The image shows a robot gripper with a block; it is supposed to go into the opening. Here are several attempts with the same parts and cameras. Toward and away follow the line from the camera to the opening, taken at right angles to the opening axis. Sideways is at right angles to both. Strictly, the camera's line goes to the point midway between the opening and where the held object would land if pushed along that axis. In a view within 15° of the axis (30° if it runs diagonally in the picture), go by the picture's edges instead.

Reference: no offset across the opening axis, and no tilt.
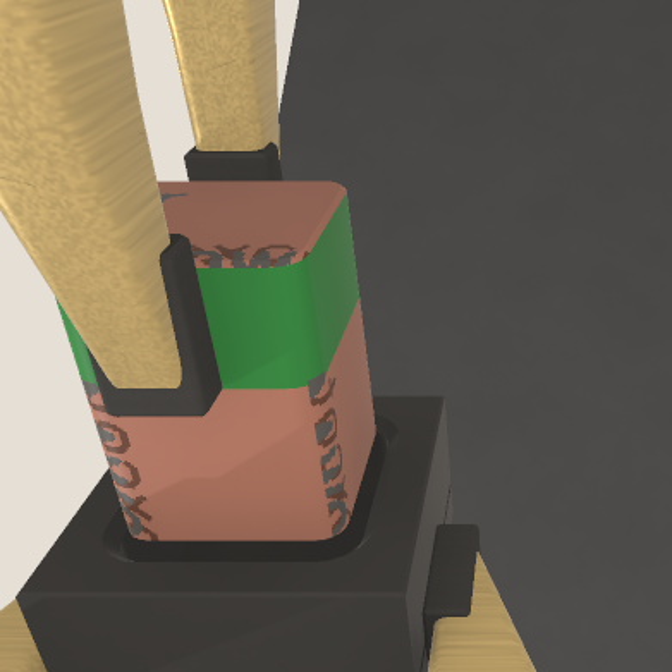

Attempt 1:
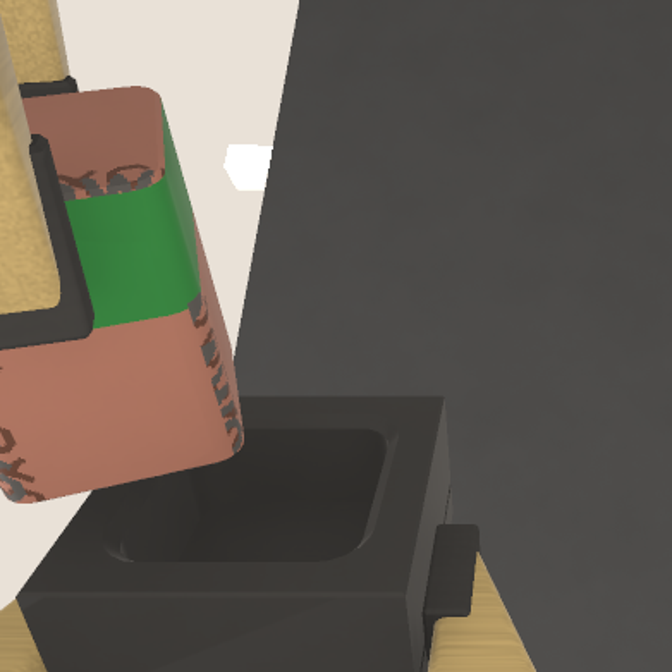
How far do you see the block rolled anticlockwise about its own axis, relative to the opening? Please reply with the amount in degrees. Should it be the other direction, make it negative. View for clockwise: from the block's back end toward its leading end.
19
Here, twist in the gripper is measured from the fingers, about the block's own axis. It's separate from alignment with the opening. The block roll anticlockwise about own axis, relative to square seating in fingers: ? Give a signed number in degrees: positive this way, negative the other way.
-2
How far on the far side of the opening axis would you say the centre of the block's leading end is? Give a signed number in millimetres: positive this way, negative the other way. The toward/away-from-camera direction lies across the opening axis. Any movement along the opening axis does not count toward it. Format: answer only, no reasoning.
6.6
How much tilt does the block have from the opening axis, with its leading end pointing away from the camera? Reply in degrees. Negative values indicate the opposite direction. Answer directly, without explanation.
8
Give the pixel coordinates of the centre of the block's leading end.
(129, 414)
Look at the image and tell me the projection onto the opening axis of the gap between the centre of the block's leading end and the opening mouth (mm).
10.1 mm

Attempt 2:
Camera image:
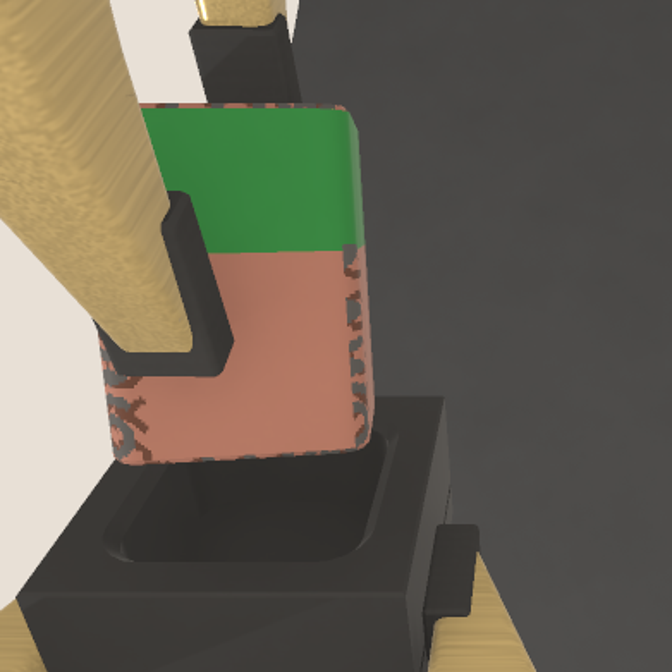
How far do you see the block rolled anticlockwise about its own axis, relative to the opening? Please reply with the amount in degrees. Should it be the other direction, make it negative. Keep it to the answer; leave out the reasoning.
9
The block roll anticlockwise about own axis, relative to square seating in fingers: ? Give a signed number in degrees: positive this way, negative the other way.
10
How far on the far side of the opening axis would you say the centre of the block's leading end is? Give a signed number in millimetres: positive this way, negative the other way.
-7.0
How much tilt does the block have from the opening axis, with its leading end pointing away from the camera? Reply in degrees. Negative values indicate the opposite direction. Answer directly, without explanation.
-19
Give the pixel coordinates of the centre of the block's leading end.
(259, 431)
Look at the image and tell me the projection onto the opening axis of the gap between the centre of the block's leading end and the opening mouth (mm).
11.6 mm

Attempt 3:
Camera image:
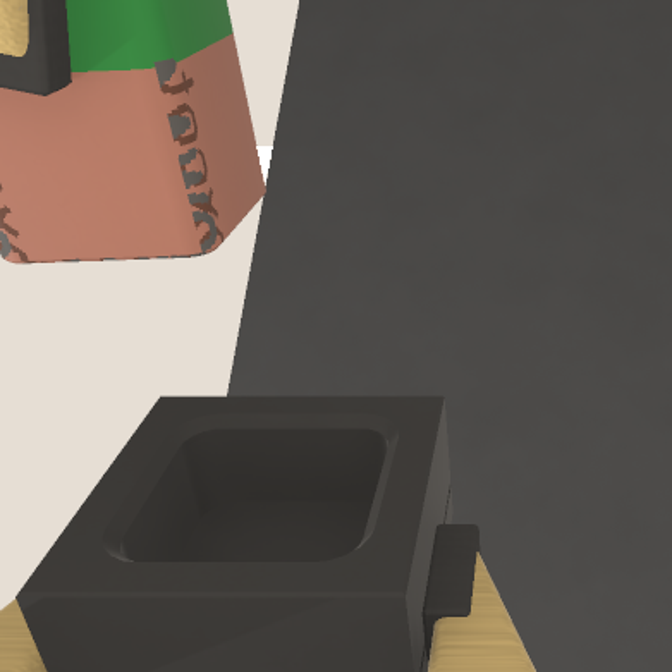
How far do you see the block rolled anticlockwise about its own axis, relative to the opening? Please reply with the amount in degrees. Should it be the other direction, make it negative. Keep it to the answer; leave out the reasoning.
0
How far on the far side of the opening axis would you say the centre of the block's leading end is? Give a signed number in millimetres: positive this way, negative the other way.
22.4
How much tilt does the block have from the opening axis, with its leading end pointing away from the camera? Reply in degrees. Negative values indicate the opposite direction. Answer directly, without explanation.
-1
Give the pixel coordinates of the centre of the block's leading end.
(145, 224)
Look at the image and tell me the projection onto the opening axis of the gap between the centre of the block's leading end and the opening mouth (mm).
29.0 mm

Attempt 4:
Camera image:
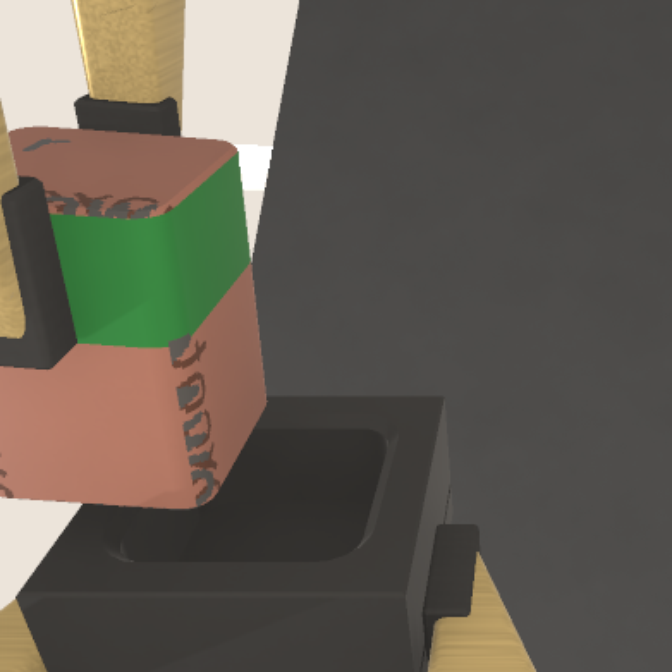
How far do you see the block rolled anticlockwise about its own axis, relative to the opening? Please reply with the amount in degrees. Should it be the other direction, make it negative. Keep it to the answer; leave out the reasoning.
-1
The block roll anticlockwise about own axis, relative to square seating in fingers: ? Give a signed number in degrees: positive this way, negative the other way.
0
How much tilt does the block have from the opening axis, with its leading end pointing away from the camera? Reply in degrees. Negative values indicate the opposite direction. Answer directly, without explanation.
2
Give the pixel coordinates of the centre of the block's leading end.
(139, 442)
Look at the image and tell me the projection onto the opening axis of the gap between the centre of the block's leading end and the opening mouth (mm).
6.3 mm

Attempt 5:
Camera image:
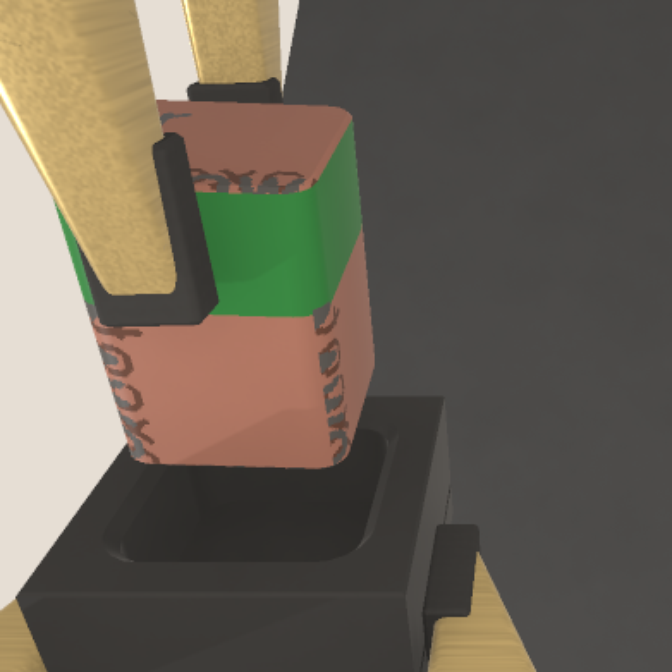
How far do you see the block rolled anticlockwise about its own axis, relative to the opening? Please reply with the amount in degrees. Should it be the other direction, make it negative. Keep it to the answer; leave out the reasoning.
0
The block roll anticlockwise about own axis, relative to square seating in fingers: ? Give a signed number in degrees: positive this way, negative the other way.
0
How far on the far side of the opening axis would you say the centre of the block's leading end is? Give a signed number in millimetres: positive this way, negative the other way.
5.4
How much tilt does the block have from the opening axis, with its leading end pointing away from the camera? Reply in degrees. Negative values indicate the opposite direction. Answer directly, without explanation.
5
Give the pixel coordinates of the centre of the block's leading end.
(262, 405)
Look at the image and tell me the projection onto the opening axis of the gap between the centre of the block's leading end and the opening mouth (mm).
8.0 mm

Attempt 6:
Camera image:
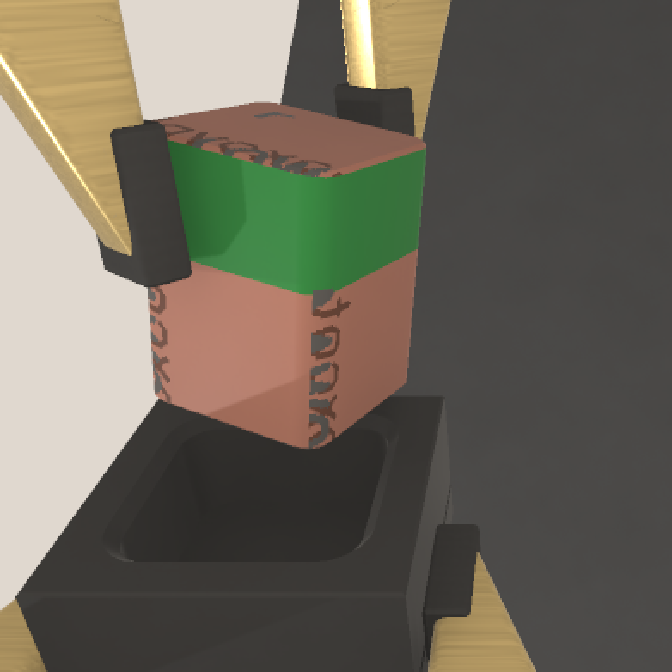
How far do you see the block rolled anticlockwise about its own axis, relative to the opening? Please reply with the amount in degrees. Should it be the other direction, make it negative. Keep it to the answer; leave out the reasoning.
-21
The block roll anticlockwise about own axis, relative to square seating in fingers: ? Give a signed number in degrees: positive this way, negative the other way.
19
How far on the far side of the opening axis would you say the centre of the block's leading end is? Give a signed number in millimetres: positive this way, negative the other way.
13.7
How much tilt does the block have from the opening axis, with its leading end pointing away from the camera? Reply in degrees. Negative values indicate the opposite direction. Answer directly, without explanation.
0
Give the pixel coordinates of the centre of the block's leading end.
(287, 387)
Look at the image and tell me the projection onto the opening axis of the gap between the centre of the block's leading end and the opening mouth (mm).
5.5 mm

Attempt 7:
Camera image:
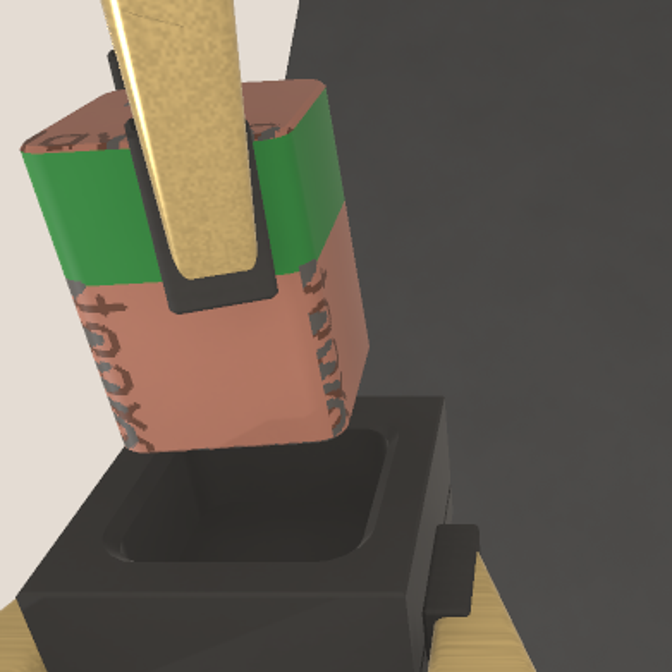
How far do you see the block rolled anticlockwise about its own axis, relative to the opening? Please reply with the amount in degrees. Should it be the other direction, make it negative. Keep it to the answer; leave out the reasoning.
3
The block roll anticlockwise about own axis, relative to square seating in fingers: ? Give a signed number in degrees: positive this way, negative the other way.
-22
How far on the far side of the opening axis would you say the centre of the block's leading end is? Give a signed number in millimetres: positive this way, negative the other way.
3.8
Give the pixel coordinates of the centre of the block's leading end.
(257, 392)
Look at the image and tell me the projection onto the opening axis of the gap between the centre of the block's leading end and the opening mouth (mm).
11.0 mm
